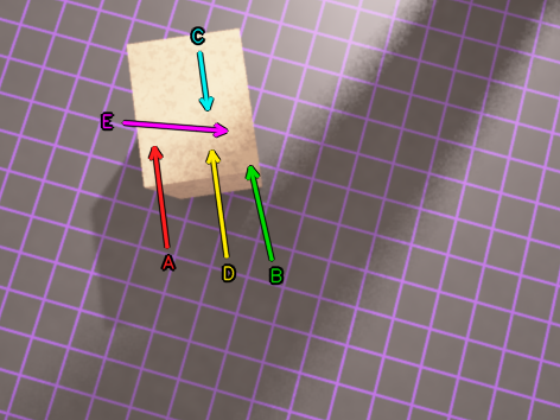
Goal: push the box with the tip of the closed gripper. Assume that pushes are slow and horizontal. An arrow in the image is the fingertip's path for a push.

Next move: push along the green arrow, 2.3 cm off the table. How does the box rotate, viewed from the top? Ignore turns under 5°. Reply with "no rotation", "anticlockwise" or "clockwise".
anticlockwise
